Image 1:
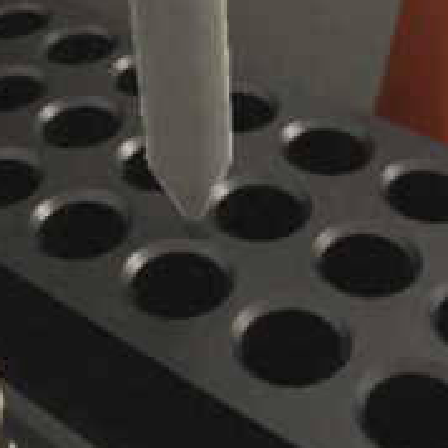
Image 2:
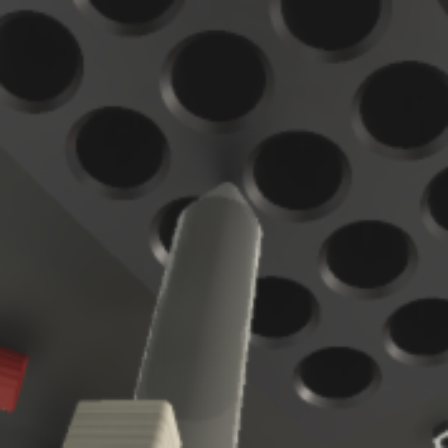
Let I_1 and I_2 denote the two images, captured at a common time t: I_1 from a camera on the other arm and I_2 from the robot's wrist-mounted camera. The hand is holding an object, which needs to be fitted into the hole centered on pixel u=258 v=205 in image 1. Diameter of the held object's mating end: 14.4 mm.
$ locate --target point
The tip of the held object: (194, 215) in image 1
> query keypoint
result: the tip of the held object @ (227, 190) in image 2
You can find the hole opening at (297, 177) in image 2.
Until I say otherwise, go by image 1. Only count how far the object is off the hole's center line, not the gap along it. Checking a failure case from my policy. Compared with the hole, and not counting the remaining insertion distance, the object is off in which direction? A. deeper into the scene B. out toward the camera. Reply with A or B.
B
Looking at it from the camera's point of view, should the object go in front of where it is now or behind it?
behind
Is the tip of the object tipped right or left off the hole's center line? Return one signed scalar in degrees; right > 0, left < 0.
1
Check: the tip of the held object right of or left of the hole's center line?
Left
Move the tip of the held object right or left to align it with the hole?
Right
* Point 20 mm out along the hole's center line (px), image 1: (259, 117)
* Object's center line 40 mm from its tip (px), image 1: (178, 20)
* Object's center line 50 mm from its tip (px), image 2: (189, 391)
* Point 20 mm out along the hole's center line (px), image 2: (295, 242)
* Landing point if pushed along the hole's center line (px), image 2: (228, 184)
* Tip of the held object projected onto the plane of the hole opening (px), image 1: (194, 224)
